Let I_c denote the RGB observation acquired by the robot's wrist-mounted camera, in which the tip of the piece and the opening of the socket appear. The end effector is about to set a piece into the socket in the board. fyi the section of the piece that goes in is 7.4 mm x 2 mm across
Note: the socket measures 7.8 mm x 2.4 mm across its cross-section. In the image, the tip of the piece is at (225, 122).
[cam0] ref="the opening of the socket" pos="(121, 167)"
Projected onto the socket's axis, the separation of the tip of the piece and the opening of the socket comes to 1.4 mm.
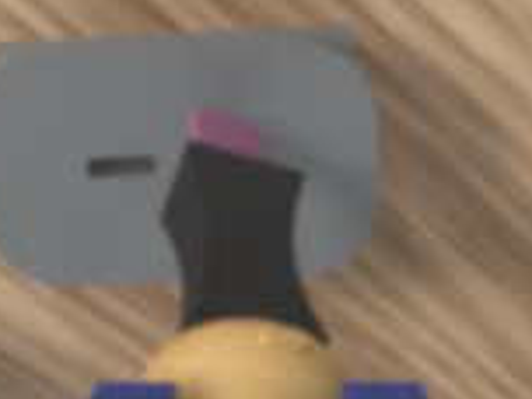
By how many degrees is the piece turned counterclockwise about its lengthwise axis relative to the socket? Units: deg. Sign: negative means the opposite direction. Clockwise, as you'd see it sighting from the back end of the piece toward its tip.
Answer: -23
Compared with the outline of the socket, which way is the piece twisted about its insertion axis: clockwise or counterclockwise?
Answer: It's twisted clockwise.
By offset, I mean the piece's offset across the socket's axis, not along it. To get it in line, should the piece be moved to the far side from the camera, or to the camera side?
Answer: To the far side from the camera, 7.1 mm.
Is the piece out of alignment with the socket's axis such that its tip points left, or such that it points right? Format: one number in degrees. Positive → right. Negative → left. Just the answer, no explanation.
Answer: -3
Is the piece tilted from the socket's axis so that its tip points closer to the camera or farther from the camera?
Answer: Closer
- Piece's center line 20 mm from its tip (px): (234, 230)
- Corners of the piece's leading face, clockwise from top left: (195, 104), (261, 124), (254, 139), (189, 120)
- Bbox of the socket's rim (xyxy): [86, 155, 157, 178]
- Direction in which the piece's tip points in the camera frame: [-0.06, -0.73, 0.69]
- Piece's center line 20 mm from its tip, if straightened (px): (224, 215)
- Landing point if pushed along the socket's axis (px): (225, 116)
